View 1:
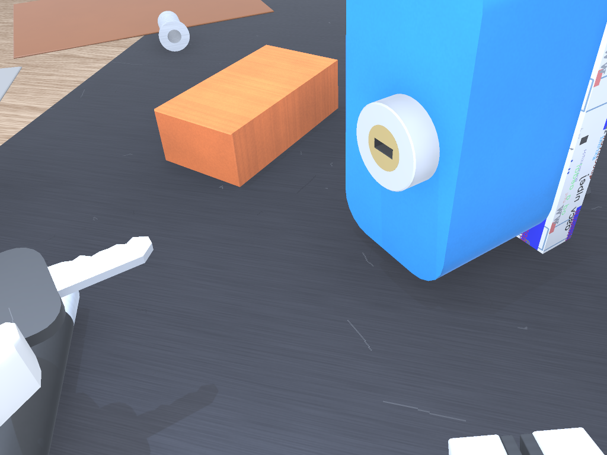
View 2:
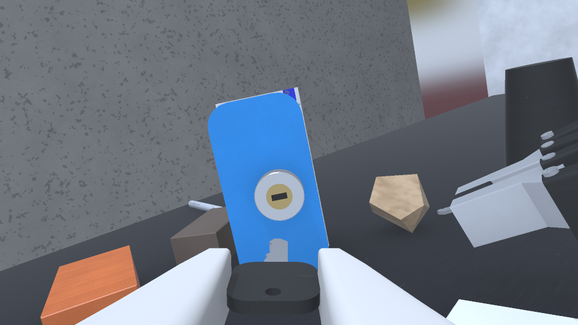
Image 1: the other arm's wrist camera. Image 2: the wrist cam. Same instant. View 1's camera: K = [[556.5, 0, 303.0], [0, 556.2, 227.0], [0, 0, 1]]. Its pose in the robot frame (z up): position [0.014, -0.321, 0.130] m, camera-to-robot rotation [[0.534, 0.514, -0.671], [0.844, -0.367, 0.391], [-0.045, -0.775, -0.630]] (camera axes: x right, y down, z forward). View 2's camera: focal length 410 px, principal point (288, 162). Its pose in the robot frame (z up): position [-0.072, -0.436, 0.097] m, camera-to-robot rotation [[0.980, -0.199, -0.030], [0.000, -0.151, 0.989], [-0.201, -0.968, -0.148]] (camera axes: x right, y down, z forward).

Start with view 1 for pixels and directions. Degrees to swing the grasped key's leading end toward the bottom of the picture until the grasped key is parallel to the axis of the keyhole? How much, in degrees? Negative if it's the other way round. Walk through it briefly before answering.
Leading end at (150, 243)
30 mm back along its center line: (9, 300)
If it were straight, that would be at (8, 299)
The difference has a component of 0.9 px toward the bottom of the picture
At about 4.99 px/mm, that's 0.9 / 4.99 = 0.2 mm
Its back end leans asin(0.2 / 30) = 0° that way
So: 0
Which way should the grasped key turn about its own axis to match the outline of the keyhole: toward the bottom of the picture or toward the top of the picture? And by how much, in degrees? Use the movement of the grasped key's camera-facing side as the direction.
12° up
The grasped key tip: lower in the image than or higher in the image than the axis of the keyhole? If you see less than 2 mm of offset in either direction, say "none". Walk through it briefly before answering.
Leading end at (150, 243), keyhole at (383, 148)
Gap along the axis ≈ 66.2 mm
Pushed straight in, it lands at (385, 149)
Its miss has a component of 2.0 px toward the bottom of the picture
Scale that way ≈ 3.73 px/mm
Offset = 2.0 / 3.73 = 0.5 mm
So: none
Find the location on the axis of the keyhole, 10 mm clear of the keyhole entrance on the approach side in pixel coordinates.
(353, 160)
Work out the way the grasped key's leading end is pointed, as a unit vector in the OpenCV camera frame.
[0.84, -0.37, 0.39]
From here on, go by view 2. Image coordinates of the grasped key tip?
(277, 241)
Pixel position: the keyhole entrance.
(279, 196)
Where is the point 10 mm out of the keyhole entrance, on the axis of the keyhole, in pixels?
(278, 201)
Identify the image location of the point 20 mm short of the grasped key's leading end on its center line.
(275, 265)
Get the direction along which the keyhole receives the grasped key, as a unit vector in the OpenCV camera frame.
[0.00, -0.15, 0.99]
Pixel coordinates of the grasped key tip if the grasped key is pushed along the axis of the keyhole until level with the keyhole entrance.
(281, 196)
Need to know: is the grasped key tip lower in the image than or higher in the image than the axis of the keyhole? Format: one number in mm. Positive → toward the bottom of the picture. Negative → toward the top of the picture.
-0.1
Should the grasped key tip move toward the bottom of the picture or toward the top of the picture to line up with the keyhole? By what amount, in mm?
0.1 mm down
